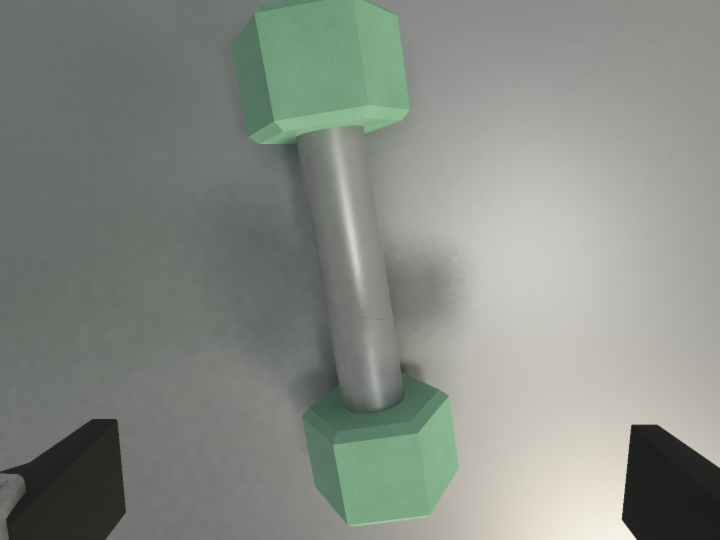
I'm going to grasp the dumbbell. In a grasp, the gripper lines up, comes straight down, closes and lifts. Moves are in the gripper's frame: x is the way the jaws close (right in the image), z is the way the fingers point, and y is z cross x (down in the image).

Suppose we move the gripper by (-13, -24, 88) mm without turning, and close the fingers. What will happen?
It's held firmly, and lifts cleanly.

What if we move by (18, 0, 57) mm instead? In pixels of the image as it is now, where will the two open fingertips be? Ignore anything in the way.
(264, 367) and (590, 370)

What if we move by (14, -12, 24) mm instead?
(220, 369) and (636, 373)

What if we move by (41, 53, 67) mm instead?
(340, 497) and (632, 502)

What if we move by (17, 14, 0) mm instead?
(207, 530) and (703, 538)

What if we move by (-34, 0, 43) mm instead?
(84, 382) and (434, 385)

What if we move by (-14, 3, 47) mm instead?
(156, 386) and (498, 389)

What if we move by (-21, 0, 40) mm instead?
(120, 387) and (480, 391)
